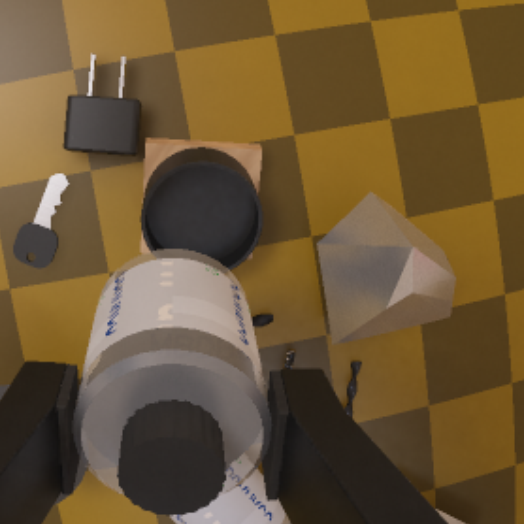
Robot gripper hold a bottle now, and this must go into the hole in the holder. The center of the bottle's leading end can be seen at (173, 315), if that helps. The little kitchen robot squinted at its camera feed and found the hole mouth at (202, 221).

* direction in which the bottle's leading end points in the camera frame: [0.03, -0.31, 0.95]
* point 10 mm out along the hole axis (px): (202, 230)
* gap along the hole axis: 82.1 mm
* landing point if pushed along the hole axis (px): (174, 220)
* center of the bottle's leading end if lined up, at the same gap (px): (211, 317)
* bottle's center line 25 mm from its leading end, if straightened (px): (172, 361)
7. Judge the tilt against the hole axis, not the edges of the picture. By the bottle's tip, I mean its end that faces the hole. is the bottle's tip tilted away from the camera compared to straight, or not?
no
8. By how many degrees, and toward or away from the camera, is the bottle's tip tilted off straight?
1.7 degrees, toward the camera.
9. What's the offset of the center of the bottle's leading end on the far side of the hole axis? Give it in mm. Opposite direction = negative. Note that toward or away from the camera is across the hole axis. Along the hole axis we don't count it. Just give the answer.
-1.0
